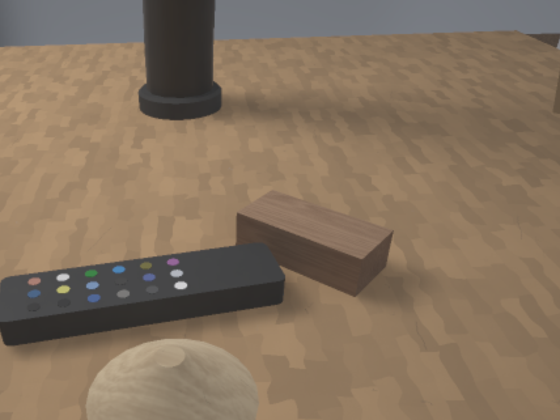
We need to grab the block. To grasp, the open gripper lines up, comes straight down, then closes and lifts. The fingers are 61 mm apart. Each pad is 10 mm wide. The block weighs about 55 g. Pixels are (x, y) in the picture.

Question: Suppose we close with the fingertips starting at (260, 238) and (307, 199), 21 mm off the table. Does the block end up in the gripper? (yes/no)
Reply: yes
